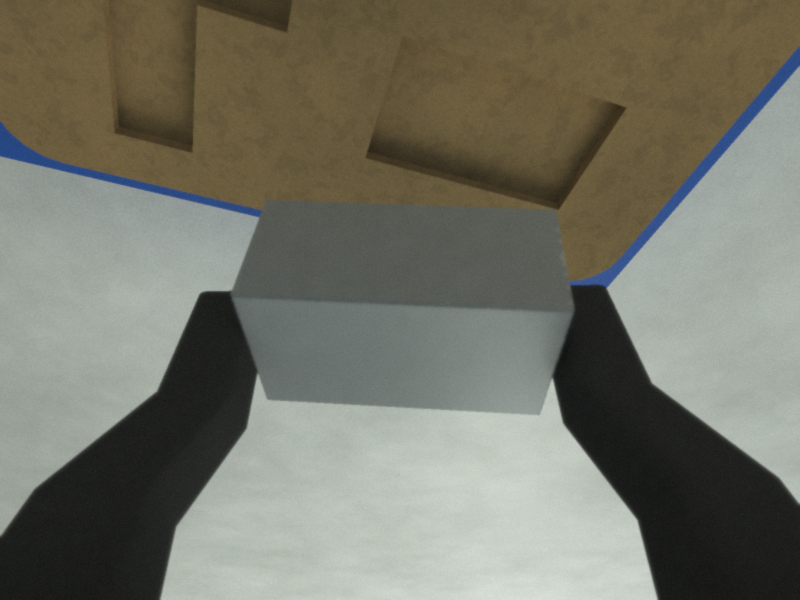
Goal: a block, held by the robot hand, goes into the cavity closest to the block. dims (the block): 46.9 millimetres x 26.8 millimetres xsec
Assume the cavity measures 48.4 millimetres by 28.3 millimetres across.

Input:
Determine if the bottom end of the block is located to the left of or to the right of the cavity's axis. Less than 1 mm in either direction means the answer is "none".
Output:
left

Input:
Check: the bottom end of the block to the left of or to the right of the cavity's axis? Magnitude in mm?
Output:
left, 17.6 mm

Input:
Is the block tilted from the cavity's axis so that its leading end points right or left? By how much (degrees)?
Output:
right, 3°
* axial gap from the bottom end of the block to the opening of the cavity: 35.5 mm
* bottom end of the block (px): (409, 263)
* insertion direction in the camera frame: [0.02, -0.75, 0.66]
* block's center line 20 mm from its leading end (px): (401, 352)

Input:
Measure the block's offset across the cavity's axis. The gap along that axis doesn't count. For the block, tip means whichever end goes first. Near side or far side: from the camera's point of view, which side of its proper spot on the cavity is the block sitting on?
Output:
Far side

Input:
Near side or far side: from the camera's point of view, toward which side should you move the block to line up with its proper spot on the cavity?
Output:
Near side
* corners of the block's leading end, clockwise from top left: (266, 198), (556, 208), (529, 318), (292, 307)
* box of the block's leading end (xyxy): [266, 198, 556, 318]
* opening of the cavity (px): (490, 133)

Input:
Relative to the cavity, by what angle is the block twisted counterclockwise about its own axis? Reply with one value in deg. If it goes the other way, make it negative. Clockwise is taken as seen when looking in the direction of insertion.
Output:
18

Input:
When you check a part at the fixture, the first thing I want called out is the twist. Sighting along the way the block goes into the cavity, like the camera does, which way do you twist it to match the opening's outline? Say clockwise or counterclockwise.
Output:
clockwise

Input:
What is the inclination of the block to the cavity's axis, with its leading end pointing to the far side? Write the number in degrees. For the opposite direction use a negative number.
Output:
1
